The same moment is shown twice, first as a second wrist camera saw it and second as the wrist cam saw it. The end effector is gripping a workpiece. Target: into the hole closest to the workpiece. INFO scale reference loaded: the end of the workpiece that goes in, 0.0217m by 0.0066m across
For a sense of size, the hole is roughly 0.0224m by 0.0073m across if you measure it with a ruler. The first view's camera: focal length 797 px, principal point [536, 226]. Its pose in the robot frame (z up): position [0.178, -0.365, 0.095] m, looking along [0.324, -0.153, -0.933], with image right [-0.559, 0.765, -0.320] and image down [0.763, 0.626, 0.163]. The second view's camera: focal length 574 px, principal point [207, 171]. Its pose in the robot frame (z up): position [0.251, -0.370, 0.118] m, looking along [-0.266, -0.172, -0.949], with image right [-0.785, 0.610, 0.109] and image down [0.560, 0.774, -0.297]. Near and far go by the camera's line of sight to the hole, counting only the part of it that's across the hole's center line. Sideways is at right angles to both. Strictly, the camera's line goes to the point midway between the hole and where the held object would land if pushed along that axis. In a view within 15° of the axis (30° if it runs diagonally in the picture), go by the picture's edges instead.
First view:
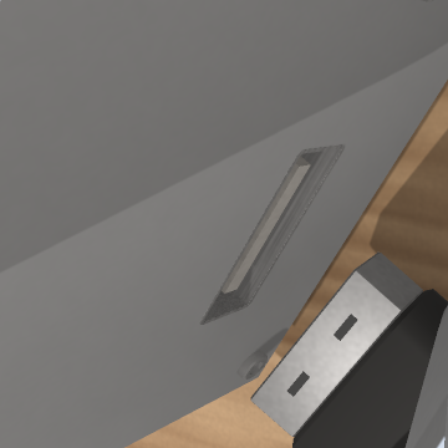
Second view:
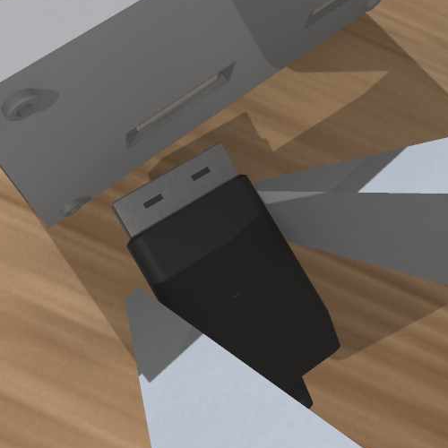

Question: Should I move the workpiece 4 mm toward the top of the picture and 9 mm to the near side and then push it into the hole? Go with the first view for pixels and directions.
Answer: No. Tilt the workpiece's rear end 9.9 degrees to the near side, pivoting on its leading end. Then make that move, and guide it straight in.
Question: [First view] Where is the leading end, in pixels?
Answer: [313, 325]
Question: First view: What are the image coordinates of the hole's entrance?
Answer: [272, 235]
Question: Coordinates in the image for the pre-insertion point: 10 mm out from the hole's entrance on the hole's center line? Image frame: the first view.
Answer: [341, 296]
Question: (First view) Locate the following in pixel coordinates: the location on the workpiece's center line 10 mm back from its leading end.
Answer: [379, 383]
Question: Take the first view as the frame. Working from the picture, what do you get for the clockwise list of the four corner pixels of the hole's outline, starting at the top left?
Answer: [300, 153], [342, 148], [247, 304], [202, 322]
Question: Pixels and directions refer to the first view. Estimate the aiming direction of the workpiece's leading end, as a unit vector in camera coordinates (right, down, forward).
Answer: [-0.75, -0.66, -0.02]
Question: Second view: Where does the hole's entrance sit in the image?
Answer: [181, 105]
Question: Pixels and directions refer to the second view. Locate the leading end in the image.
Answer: [165, 174]
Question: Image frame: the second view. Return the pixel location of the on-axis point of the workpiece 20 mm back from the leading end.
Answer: [223, 272]
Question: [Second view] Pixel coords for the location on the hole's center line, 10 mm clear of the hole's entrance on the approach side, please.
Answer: [216, 149]
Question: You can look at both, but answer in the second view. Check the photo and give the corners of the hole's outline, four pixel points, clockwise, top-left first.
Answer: [128, 132], [233, 62], [227, 81], [128, 147]
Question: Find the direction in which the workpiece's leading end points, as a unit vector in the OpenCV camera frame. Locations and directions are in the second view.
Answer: [-0.51, -0.86, 0.06]
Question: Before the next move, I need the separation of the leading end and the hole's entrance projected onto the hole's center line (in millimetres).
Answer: 7
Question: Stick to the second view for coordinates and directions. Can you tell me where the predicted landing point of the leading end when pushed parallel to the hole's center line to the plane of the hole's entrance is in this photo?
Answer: [141, 142]
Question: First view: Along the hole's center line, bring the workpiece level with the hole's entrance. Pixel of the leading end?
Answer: [267, 284]
